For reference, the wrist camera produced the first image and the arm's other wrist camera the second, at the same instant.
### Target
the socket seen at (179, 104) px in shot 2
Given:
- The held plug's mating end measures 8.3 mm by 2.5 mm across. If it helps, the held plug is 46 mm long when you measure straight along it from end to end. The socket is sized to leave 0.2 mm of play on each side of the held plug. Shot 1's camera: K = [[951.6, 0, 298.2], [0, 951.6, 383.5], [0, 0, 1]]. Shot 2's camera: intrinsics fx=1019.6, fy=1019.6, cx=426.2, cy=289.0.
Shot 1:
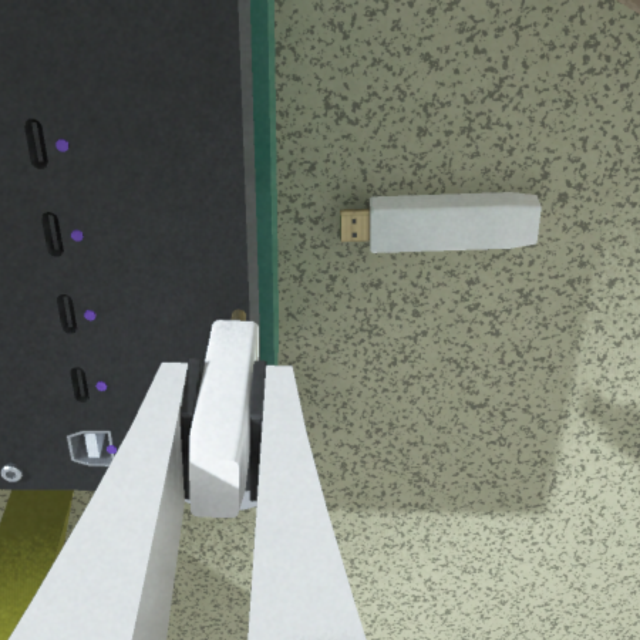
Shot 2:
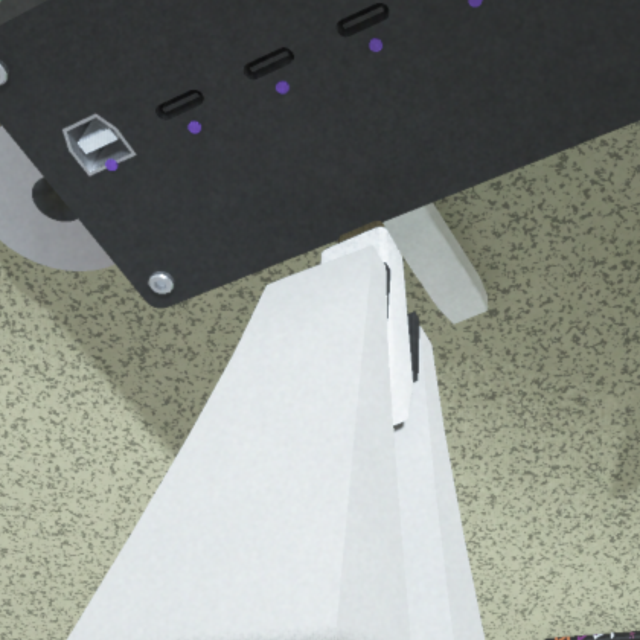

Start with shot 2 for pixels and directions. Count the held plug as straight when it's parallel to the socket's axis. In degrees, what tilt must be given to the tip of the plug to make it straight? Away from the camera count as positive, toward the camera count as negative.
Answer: -5°
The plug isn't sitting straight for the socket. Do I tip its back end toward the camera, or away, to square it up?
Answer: Away
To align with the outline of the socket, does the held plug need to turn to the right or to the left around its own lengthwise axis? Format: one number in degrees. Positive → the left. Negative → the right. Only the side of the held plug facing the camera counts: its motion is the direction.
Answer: 2
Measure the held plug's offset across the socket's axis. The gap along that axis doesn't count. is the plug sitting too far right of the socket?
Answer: yes
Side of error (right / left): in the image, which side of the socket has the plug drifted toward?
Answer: Right
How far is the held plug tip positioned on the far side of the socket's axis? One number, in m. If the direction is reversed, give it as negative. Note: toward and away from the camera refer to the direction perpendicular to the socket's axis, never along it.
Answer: 0.011
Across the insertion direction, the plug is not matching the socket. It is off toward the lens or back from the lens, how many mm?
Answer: Back from the lens, 11 mm.
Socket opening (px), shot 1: (79,385)
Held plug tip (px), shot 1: (239,329)
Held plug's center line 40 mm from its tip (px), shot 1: (218,464)
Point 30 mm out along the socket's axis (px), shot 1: (45,496)
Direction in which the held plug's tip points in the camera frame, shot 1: [0.02, -0.53, 0.85]
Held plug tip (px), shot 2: (361,233)
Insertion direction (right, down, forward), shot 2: [0.03, -0.61, 0.79]
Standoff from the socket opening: 0.004 m
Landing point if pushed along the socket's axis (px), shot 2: (363,220)
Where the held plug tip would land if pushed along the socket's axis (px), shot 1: (240,317)
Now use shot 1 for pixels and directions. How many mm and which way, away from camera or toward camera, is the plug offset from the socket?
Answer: 23 mm toward the camera.
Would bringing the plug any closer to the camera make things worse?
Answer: Yes
